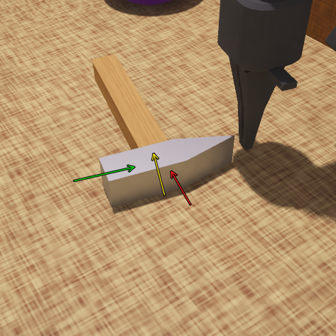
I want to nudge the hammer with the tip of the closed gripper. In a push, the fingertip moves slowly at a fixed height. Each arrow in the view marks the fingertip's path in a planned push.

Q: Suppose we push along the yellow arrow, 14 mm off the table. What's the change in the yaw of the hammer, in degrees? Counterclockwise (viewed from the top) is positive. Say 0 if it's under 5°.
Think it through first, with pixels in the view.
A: The push goes from (164, 195) to (153, 153).
In the view, it goes mostly up.
The center of mass is at (155, 162).
The push's line passes through the center of mass.
Pushing up, through the center of mass, slides it with almost no turn.
Answer: 0
